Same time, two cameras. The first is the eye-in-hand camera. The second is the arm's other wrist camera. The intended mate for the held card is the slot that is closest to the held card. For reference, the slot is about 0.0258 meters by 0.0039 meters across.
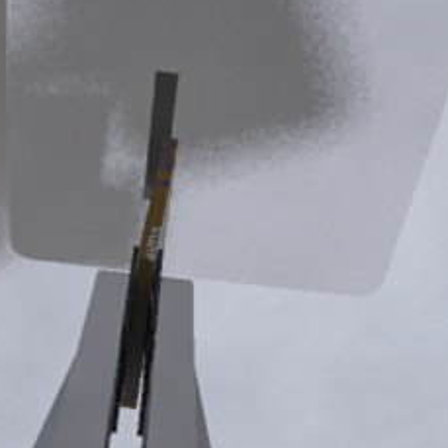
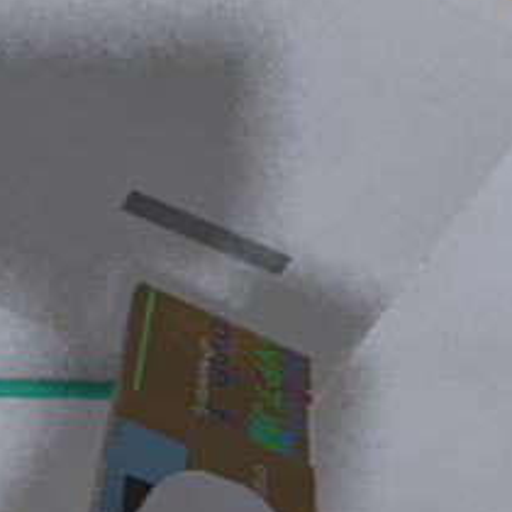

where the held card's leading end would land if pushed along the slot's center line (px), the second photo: x=220, y=227
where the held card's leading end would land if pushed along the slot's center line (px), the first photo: x=168, y=147
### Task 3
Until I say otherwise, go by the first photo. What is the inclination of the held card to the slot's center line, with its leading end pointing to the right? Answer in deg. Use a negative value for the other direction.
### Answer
+3
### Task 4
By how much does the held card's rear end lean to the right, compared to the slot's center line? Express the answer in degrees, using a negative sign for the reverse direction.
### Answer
-3
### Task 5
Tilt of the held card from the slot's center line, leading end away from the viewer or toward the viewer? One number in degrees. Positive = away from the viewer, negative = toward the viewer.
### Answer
+3
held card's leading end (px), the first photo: x=163, y=206
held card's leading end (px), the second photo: x=222, y=324
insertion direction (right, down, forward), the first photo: [0.04, -0.57, 0.82]
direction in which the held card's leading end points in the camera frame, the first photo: [0.08, -0.52, 0.85]
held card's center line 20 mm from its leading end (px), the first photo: x=148, y=280
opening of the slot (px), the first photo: x=159, y=139
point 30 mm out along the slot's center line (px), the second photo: x=207, y=399
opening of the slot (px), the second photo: x=207, y=233
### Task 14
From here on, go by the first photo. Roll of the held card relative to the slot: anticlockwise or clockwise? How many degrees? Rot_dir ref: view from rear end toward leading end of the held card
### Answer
0°
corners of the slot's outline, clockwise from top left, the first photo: x=155, y=70, x=179, y=73, x=163, y=201, x=142, y=199
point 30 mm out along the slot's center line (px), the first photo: x=147, y=239
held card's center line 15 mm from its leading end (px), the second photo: x=215, y=424
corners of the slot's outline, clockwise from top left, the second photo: x=131, y=188, x=292, y=257, x=278, y=276, x=119, y=209
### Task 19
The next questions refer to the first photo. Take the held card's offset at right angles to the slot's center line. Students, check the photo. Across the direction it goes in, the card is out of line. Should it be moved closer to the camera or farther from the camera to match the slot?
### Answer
Closer
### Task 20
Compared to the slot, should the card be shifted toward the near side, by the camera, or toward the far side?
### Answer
Toward the near side, 1.2 mm.
